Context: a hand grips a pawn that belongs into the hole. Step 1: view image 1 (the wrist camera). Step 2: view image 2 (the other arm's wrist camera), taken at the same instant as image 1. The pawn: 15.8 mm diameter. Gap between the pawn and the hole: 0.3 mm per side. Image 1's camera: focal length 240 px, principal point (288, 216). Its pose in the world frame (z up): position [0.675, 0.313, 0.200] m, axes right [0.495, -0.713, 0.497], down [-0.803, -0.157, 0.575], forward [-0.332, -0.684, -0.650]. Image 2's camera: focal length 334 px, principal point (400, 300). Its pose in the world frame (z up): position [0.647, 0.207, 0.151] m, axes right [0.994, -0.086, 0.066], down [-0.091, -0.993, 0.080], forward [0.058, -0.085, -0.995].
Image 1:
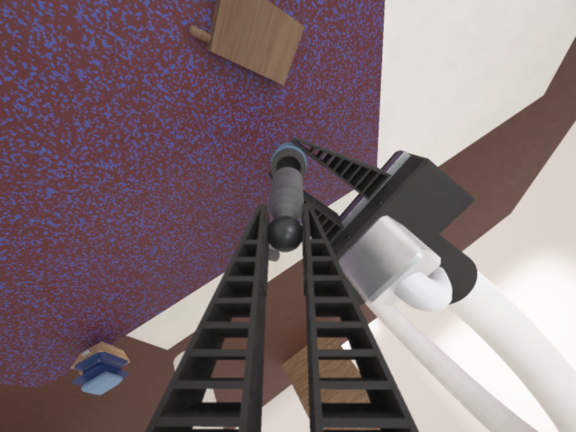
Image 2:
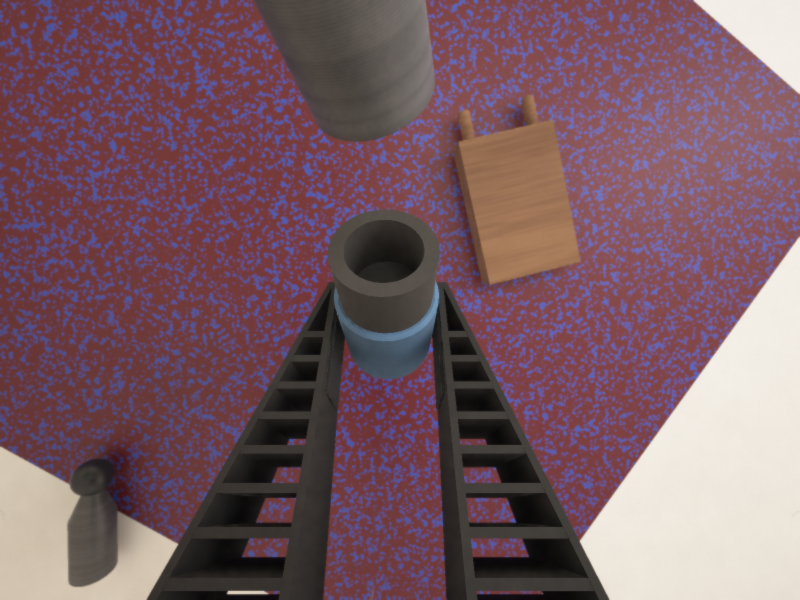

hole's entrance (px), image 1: (288, 169)
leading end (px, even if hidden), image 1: (287, 180)
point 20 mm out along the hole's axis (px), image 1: (287, 175)
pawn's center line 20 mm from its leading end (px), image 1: (286, 201)
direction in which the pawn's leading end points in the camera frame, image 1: [0.02, -0.60, 0.80]
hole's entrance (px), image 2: (383, 249)
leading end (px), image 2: (373, 97)
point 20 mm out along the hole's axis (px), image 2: (378, 164)
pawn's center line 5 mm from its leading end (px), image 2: (360, 56)
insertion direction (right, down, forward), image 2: [0.00, 0.52, 0.85]
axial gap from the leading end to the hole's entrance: 29.9 mm
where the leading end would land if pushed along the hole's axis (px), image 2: (382, 249)
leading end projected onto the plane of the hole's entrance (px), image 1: (288, 169)

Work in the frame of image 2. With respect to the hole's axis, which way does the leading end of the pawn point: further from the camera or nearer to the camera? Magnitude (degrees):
further, 8 deg

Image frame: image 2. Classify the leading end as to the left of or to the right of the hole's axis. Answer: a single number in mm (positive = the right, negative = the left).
-0.2

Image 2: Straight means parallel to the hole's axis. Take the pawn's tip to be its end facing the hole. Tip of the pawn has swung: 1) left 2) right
2

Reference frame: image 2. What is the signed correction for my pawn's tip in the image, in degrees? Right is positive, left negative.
-13°
